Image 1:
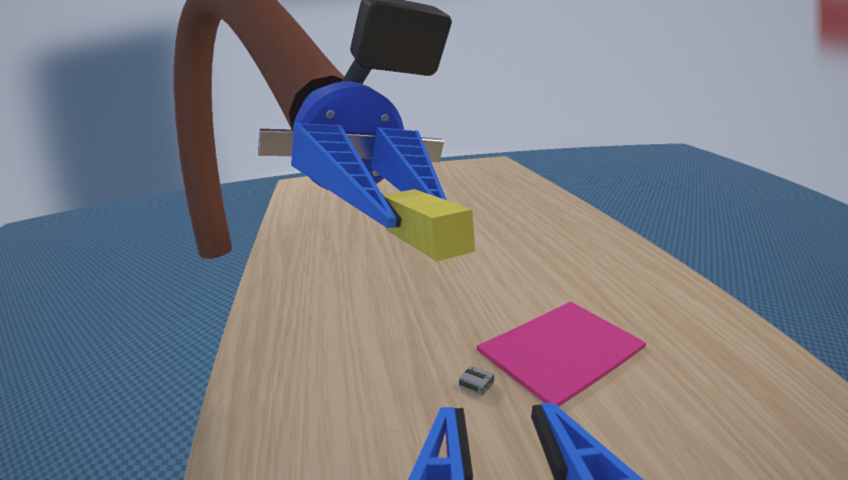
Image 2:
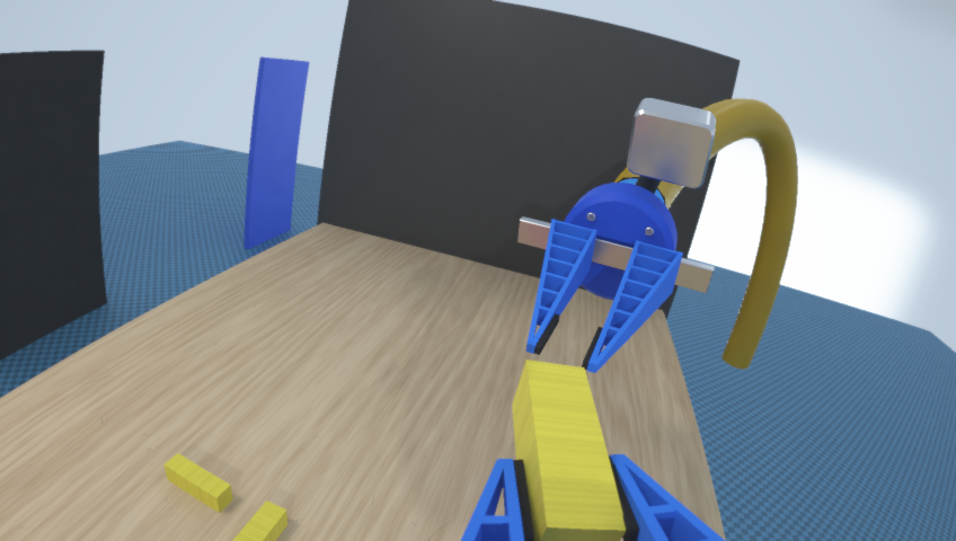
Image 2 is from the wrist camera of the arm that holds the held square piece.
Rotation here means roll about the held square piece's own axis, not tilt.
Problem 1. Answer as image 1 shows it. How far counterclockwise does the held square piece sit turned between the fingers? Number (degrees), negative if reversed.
+11

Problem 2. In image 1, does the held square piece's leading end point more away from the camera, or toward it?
toward

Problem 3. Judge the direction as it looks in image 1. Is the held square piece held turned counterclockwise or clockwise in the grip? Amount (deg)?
counterclockwise, 11°

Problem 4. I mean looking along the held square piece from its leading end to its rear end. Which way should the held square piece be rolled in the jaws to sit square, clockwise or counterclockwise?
clockwise

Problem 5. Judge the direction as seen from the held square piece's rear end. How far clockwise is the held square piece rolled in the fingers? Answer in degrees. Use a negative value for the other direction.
+11
